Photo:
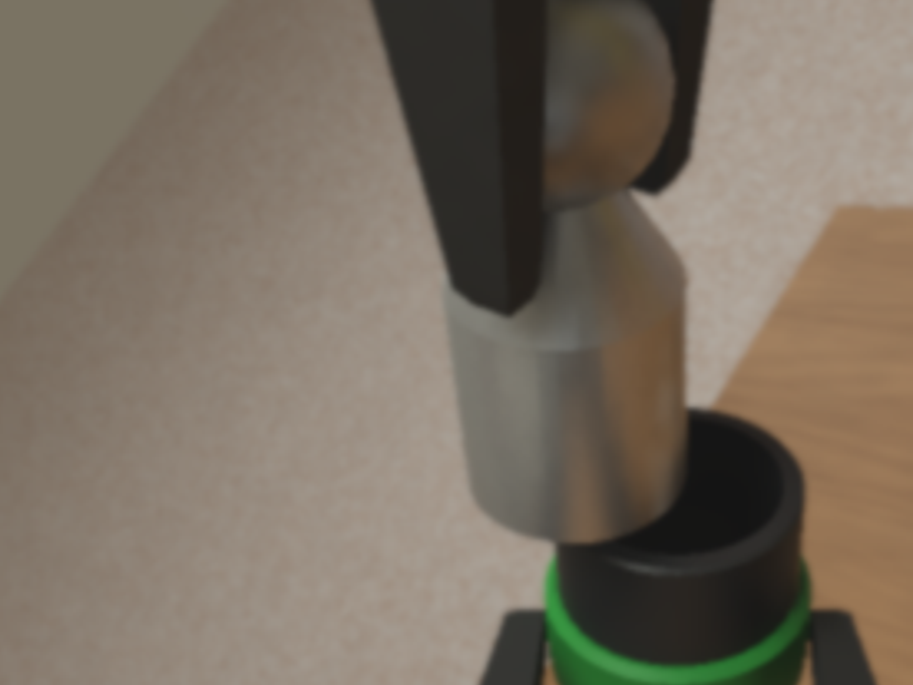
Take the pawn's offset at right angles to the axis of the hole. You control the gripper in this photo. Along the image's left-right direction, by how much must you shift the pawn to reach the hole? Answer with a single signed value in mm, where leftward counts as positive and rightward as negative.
-9.8 mm
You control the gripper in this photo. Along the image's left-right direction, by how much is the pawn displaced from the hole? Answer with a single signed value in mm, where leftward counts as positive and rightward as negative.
+9.8 mm
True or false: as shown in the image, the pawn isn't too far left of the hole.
False
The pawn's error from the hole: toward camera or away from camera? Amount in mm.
Toward camera, 4.4 mm.
